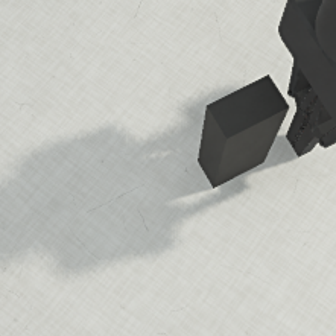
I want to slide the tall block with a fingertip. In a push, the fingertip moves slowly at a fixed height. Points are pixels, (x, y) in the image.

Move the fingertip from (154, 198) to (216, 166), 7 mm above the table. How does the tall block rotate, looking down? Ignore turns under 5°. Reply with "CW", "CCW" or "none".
none
